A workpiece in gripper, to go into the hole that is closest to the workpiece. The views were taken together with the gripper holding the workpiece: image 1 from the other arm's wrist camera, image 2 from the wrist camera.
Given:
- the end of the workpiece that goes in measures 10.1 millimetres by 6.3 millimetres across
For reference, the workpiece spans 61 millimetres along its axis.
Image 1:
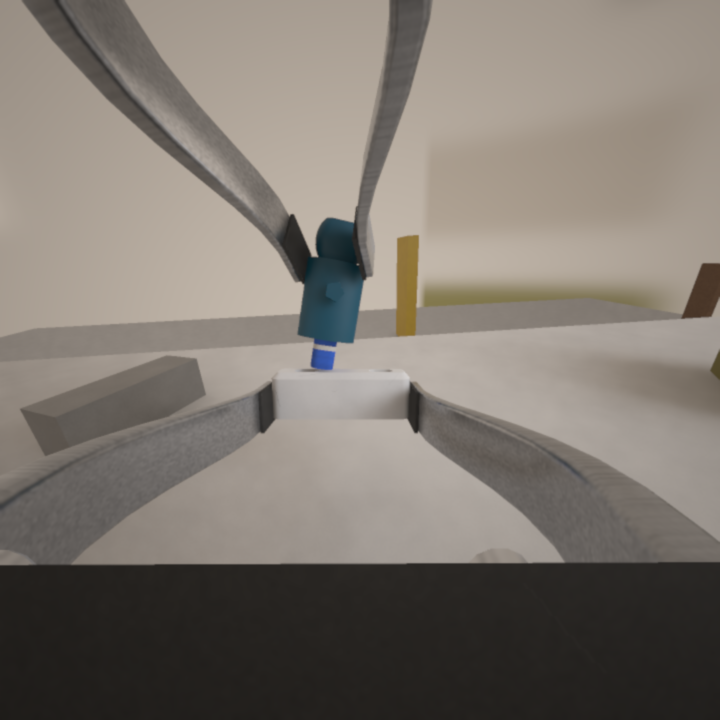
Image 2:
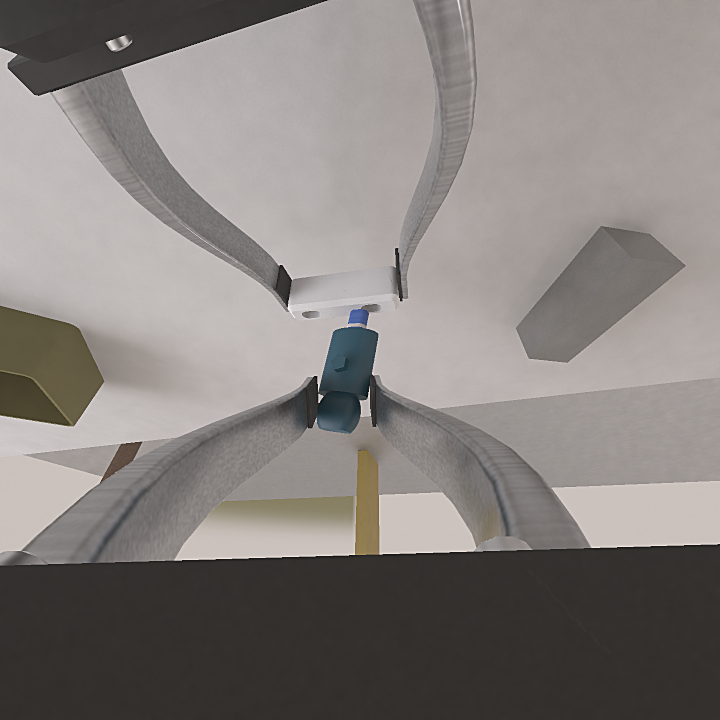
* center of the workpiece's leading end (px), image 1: (321, 367)
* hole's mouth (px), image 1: (306, 370)
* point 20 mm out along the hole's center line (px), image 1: (305, 324)
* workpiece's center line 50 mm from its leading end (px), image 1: (339, 251)
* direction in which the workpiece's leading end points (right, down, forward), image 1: [-0.17, 0.97, 0.15]
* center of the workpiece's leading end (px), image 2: (359, 312)
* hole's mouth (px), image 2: (371, 308)
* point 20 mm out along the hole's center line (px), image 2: (371, 342)
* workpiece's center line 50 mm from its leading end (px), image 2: (340, 405)
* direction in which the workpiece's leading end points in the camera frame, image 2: [0.18, -0.91, 0.38]
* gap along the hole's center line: 1 mm
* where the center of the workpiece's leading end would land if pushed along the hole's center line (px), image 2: (359, 311)
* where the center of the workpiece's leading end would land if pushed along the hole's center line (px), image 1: (321, 370)
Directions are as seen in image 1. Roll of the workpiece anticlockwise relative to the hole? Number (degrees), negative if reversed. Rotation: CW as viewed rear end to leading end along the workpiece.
9.0
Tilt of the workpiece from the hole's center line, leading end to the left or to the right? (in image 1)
left
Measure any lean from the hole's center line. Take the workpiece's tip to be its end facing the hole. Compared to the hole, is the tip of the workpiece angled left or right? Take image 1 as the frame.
Left.
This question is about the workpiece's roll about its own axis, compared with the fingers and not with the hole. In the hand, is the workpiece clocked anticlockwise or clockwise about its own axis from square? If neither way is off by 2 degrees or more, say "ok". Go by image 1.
anticlockwise
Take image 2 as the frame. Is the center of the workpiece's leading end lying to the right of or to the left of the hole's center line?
left
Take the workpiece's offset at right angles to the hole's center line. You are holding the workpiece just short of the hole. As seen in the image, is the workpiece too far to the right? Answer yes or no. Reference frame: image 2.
No
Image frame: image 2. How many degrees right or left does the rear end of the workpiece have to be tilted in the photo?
9.4° right.
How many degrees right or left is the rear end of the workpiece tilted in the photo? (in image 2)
9.4° left.
